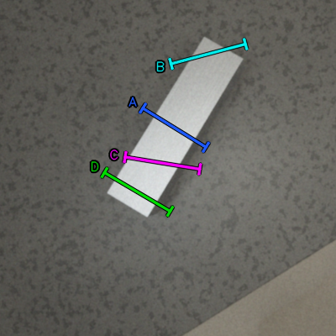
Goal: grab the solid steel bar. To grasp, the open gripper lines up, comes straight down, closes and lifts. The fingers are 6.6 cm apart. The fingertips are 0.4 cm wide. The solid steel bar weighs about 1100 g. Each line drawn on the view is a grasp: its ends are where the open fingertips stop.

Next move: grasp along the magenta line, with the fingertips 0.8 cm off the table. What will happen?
It swings in the fingers, since they grip too far from its center of mass.
